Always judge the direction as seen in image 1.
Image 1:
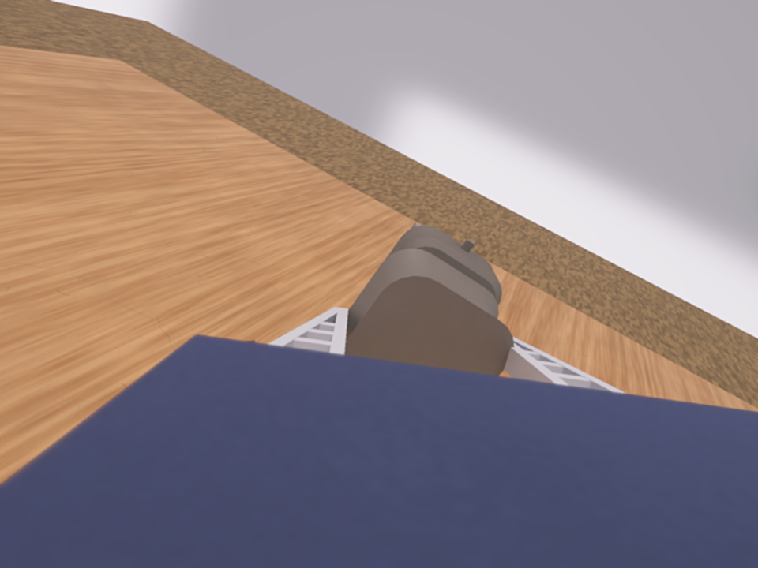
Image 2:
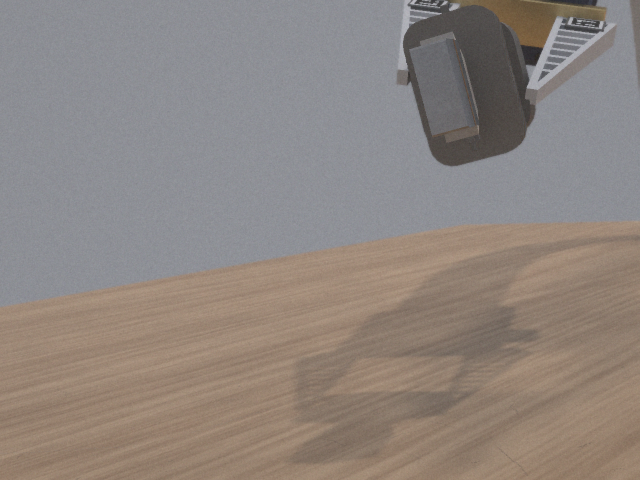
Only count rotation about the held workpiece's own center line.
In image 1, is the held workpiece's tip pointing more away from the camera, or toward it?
Away
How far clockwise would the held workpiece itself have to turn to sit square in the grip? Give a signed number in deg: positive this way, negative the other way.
-24
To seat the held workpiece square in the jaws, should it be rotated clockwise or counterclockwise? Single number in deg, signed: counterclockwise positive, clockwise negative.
24
